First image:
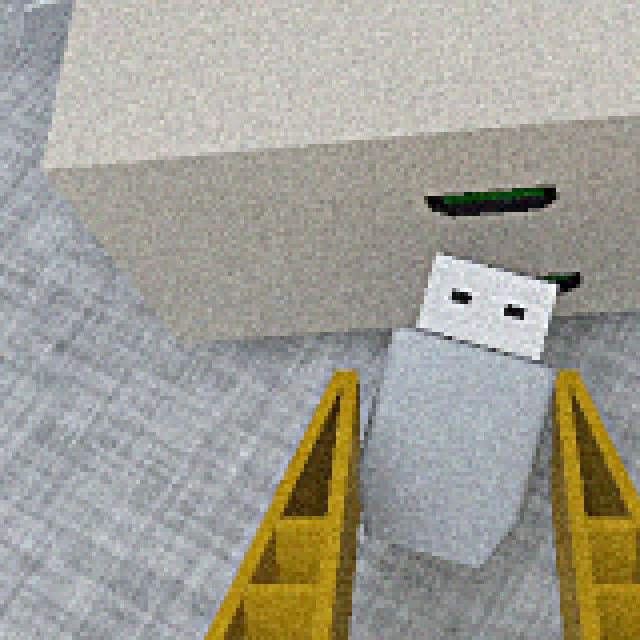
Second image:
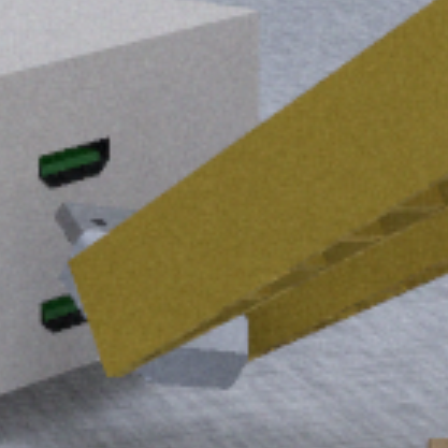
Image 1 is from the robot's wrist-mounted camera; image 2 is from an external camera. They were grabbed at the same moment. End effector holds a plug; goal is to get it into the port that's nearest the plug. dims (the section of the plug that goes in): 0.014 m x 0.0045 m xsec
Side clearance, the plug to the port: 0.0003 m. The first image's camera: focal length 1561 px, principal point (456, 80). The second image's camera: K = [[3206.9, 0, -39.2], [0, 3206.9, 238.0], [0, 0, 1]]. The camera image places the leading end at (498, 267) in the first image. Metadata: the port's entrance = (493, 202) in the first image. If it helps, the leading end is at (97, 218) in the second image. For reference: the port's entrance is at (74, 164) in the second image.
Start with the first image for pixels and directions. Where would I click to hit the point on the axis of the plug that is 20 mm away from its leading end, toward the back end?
(452, 441)
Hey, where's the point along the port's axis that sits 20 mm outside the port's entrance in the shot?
(492, 369)
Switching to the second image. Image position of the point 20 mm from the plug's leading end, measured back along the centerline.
(160, 310)
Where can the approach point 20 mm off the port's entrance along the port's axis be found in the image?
(187, 187)
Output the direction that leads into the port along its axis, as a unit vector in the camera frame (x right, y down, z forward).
[-0.72, -0.17, 0.68]
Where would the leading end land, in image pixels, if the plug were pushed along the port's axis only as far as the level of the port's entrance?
(72, 212)
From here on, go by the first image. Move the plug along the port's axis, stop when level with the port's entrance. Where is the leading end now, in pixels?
(498, 232)
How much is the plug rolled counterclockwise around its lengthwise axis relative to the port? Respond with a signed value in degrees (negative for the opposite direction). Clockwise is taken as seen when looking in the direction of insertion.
-11
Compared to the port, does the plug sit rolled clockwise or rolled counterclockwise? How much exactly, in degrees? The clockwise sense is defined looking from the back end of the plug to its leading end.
clockwise, 11 deg
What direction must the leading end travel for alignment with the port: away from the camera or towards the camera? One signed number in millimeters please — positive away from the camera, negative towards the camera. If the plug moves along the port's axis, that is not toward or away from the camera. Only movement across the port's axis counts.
-6.7
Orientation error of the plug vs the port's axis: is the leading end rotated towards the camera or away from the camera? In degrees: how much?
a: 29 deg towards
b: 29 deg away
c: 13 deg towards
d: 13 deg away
a
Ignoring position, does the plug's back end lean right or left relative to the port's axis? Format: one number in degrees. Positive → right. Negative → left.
-14
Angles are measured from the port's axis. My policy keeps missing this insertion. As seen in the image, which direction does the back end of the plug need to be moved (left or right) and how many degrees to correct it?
Right, 14 degrees
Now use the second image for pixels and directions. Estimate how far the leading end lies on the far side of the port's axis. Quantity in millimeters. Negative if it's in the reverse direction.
1.7
